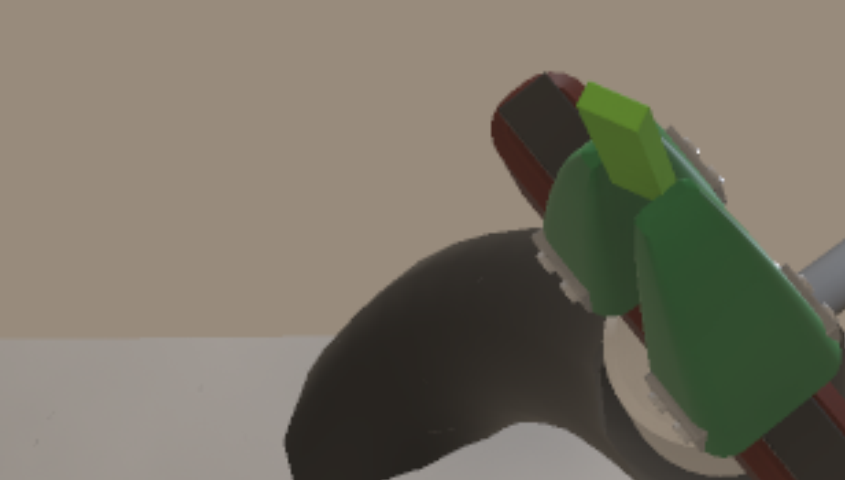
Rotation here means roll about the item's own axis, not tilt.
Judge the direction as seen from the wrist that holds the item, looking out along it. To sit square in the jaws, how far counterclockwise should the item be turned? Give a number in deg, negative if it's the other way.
+27
